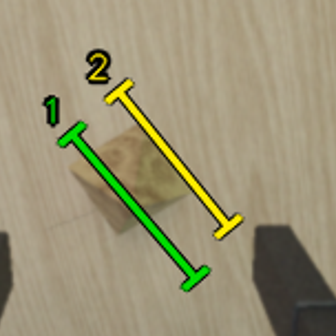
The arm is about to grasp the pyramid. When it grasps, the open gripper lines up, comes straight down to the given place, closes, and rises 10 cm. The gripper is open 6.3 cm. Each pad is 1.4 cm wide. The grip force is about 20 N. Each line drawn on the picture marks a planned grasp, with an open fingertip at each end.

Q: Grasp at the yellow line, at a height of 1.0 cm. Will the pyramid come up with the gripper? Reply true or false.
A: false
